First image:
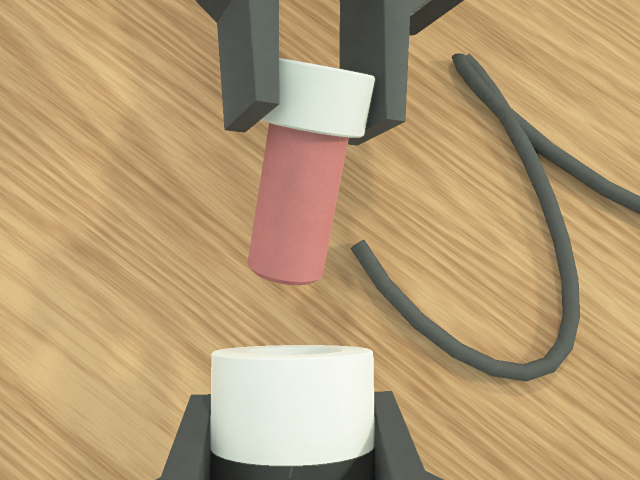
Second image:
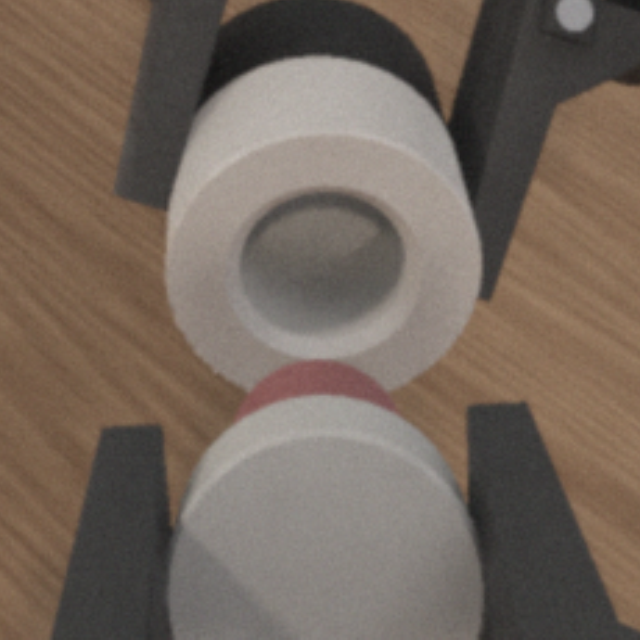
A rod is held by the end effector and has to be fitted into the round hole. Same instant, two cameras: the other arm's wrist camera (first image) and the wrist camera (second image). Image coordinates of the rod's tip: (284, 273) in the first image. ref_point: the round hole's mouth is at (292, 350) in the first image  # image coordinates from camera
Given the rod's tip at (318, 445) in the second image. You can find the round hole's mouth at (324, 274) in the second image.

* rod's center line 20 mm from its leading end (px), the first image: (298, 192)
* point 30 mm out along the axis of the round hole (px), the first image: (292, 216)
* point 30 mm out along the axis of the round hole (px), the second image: (341, 437)
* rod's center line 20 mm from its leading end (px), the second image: (320, 495)
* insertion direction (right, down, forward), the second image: [-0.03, -0.35, 0.94]
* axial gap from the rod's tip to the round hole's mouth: 18 mm
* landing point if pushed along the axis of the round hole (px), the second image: (310, 350)
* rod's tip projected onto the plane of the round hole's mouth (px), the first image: (284, 347)
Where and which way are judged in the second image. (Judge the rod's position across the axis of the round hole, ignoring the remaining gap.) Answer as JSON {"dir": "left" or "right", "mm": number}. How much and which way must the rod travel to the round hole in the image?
{"dir": "right", "mm": 2}
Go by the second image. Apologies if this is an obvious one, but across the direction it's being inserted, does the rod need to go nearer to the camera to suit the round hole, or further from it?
nearer
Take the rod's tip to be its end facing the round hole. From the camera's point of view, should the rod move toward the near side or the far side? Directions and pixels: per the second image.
Toward the near side.
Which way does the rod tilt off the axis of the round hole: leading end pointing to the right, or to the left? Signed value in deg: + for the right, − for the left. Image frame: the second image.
0
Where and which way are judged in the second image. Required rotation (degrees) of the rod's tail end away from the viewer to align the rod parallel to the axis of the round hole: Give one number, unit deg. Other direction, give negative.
+23
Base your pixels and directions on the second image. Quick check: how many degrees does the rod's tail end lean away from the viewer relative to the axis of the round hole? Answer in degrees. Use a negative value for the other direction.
-23
